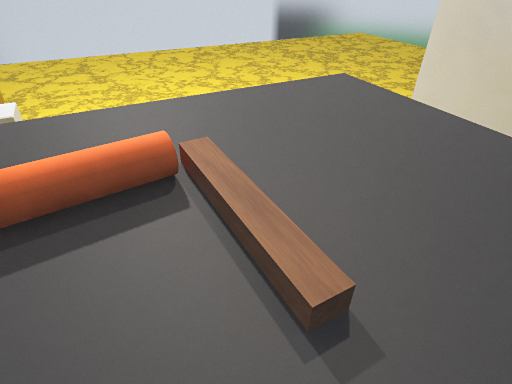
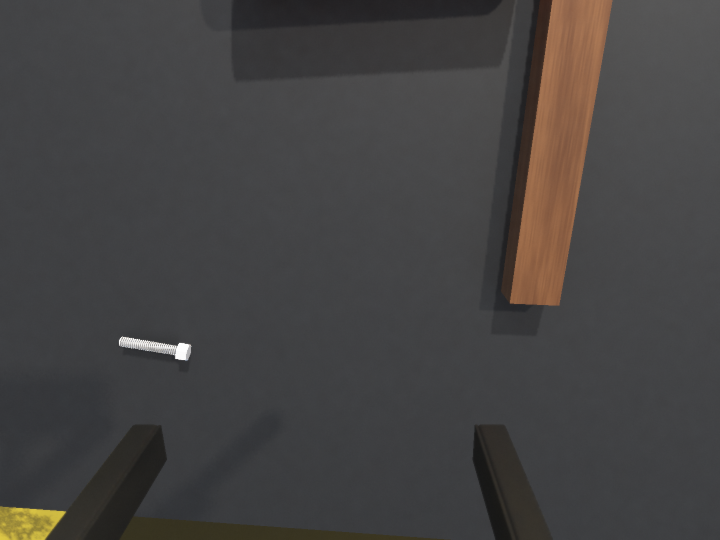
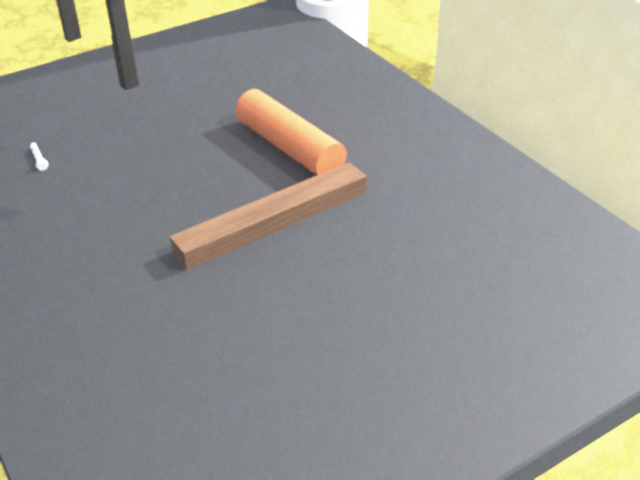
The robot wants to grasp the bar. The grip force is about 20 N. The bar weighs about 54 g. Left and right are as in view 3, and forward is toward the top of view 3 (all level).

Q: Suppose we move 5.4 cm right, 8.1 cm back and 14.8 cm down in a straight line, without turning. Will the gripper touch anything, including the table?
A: Yes
